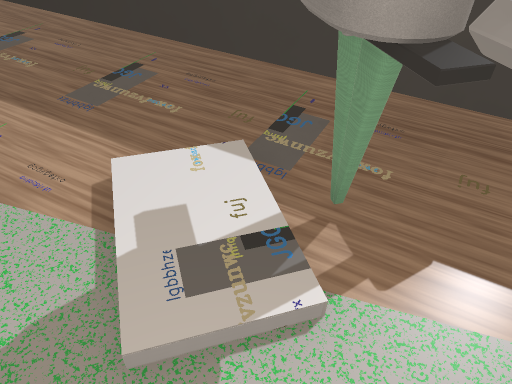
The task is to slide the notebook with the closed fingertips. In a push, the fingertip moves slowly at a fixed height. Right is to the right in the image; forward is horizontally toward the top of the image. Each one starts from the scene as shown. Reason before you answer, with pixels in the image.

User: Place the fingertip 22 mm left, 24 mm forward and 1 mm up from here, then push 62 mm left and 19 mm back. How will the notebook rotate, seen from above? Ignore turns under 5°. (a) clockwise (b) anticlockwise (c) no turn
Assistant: Center of mass: (200, 224)
Path: (297, 175) to (198, 193)
Looking along the push, its line passes 26 mm right of the center of mass.
Pushing on the right turns it counterclockwise.
Answer: b

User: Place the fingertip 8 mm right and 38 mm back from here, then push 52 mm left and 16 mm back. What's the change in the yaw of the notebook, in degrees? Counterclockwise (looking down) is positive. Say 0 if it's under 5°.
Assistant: Center of mass: (200, 224)
Path: (361, 248) to (264, 271)
Looking along the push, its line passes 42 mm left of the center of mass.
Pushing on the left turns it clockwise.
Answer: -12

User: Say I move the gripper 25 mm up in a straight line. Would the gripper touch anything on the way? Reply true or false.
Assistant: Path of the gripper's tip: (336, 201) to (343, 168)
Height above the table: 6 mm to 31 mm
Nothing is in the way.
Answer: false

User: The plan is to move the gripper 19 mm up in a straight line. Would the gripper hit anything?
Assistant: Path of the gripper's tip: (336, 201) to (341, 177)
Height above the table: 6 mm to 25 mm
Nothing is in the way.
Answer: No.

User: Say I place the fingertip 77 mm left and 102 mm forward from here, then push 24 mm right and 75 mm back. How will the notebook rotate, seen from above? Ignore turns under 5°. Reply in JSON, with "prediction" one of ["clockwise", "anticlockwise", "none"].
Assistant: Center of mass: (200, 224)
Path: (221, 116) to (249, 173)
Looking along the push, its line passes 40 mm left of the center of mass.
Pushing on the left turns it clockwise.
Answer: {"prediction": "clockwise"}

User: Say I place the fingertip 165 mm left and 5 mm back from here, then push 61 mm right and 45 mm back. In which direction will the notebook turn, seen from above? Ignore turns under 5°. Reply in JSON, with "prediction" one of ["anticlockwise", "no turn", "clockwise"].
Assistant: Center of mass: (200, 224)
Path: (59, 201) to (146, 262)
Looking along the push, its line passes 37 mm right of the center of mass.
Pushing on the right turns it counterclockwise.
Answer: {"prediction": "anticlockwise"}

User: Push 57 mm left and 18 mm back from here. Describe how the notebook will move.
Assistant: Center of mass: (200, 224)
Path: (336, 201) to (241, 220)
Looking along the push, its line passes 3 mm left of the center of mass.
That leaves almost no lever to turn it.
Answer: It slides along with almost no turn.

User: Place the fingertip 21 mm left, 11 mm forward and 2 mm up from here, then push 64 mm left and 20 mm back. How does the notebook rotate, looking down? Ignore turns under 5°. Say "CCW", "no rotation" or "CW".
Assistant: Center of mass: (200, 224)
Path: (300, 187) to (193, 206)
Looking along the push, its line passes 14 mm right of the center of mass.
Pushing on the right turns it counterclockwise.
Answer: CCW
